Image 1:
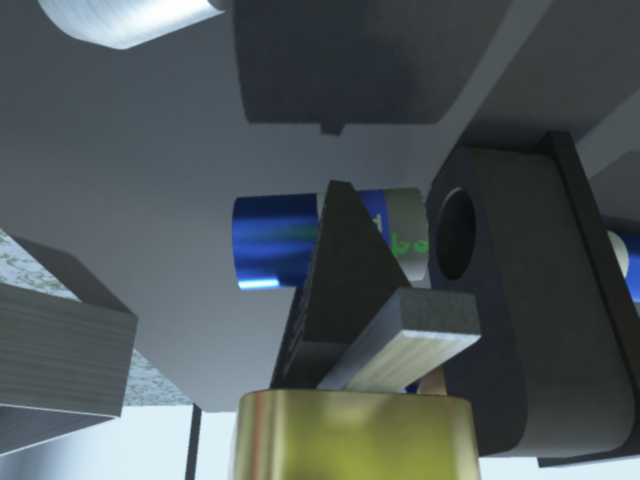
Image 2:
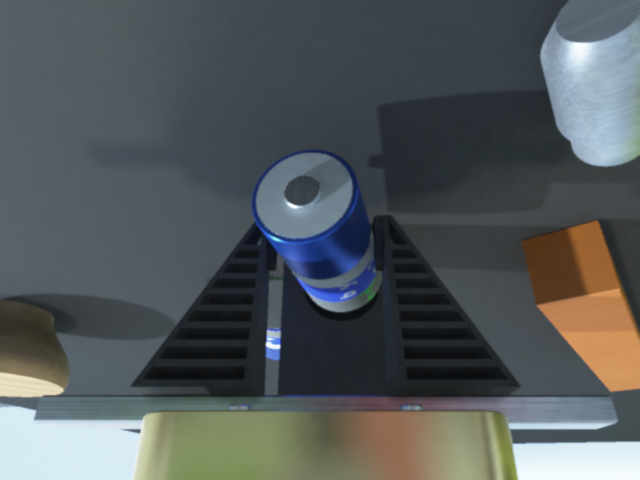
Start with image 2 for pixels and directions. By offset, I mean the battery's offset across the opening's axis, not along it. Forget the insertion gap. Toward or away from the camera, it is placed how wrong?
Too much toward the camera
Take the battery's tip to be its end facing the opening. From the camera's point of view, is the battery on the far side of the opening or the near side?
The near side
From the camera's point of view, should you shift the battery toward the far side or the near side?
The far side
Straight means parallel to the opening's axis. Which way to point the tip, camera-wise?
Toward the camera.
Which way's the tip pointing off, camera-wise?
Away from the camera.
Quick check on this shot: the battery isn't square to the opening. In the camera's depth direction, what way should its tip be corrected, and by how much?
Toward the camera, 2°
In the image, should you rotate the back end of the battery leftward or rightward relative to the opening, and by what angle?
Rightward, 11°
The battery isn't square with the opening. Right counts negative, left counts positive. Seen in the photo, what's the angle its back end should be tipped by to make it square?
-11°
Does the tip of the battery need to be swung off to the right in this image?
No.
